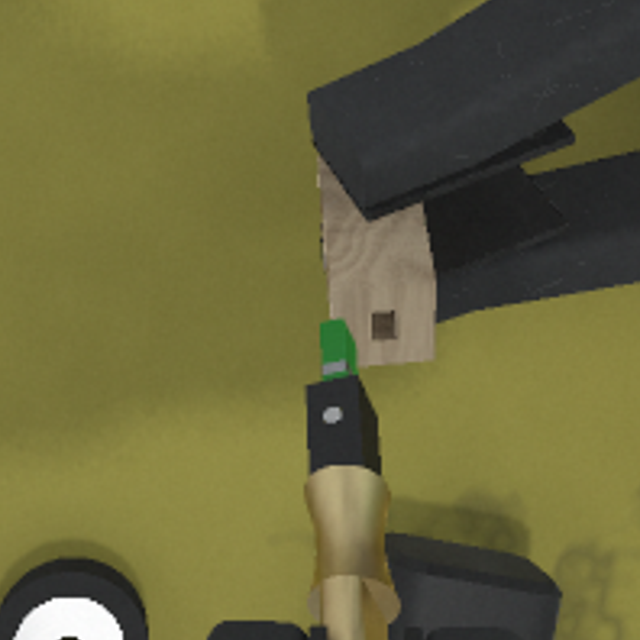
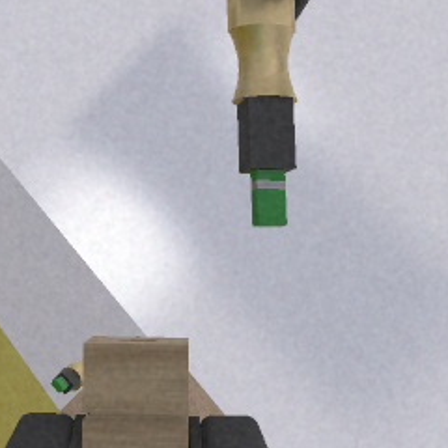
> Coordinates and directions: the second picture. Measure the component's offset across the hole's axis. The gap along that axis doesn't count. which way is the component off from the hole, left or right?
right

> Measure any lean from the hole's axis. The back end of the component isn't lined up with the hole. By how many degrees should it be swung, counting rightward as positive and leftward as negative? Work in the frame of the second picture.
+2°

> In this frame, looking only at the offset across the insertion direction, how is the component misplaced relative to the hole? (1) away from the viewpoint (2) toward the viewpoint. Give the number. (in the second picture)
1

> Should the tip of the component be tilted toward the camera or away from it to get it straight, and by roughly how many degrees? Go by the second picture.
Away from the camera, 2°

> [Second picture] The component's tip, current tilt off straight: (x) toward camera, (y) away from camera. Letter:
x

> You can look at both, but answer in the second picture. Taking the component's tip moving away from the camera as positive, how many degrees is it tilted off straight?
-2°
